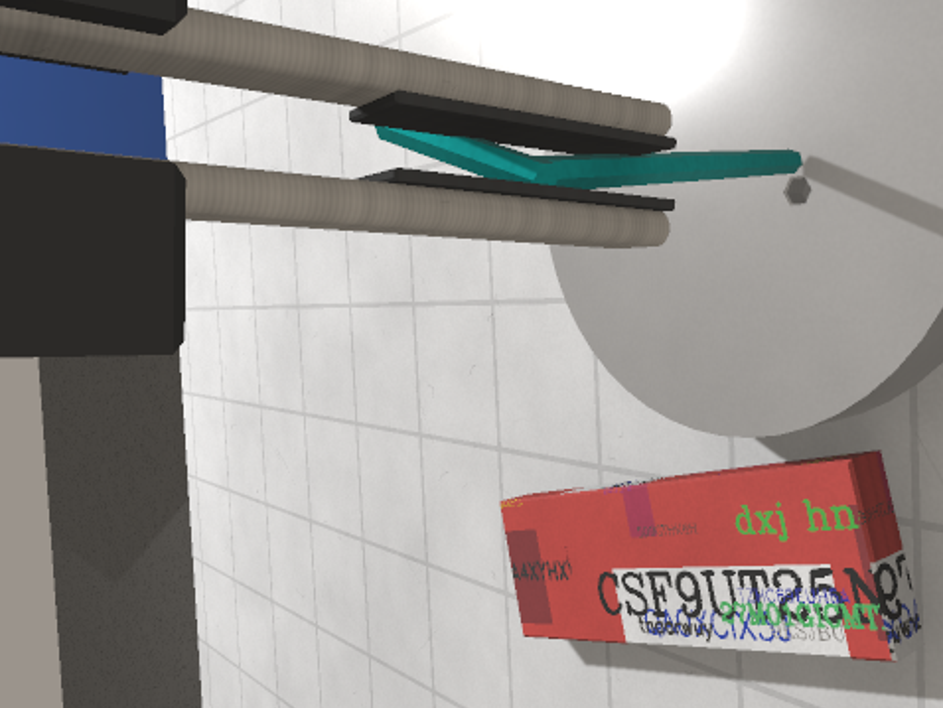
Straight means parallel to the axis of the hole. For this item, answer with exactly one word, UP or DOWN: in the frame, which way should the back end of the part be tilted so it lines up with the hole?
UP
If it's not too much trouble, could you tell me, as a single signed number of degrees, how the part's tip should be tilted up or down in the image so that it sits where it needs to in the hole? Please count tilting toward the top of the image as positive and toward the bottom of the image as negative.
-4°
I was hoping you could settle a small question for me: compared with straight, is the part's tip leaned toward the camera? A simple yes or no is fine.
No
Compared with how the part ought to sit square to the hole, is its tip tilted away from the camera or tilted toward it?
Away from the camera
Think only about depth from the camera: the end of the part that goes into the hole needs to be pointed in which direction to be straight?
Toward the camera
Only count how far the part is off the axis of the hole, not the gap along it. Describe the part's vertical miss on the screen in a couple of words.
Too far up
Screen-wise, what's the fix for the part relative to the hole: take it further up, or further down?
Take it further down on the screen.
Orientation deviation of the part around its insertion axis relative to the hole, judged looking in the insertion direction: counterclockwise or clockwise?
clockwise
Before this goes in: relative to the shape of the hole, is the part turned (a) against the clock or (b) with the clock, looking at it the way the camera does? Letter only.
b
